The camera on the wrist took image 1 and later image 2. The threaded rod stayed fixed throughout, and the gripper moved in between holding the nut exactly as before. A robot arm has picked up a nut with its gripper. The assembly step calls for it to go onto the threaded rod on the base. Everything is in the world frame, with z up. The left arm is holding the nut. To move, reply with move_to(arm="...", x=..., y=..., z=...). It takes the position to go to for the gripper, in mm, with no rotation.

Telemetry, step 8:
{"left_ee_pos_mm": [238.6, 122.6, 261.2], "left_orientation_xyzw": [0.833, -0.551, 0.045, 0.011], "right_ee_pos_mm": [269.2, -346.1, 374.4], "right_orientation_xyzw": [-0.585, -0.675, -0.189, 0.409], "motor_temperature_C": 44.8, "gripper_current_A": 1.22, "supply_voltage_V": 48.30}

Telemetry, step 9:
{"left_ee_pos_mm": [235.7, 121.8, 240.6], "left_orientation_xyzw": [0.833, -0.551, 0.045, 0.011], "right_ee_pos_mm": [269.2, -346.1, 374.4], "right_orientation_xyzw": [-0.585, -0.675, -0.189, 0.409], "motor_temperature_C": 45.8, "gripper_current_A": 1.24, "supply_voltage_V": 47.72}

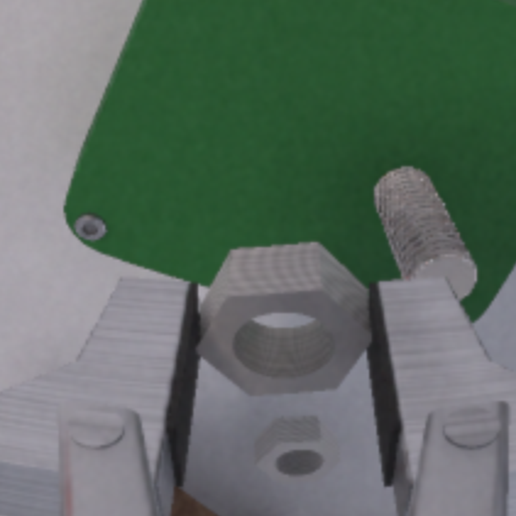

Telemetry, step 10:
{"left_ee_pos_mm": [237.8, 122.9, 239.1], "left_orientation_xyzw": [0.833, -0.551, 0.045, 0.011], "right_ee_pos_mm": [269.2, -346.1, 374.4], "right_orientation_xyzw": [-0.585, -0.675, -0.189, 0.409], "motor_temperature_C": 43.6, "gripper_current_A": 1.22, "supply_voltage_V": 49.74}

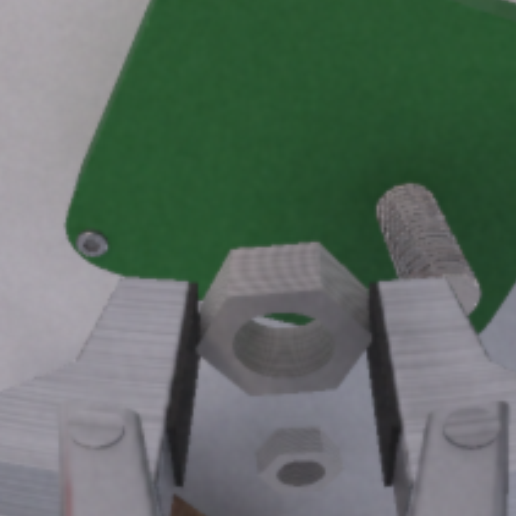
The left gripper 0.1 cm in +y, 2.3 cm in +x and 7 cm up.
move_to(arm="left", x=260.8, y=123.9, z=309.1)
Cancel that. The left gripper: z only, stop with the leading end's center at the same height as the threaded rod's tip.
move_to(arm="left", x=237.8, y=122.9, z=227.0)
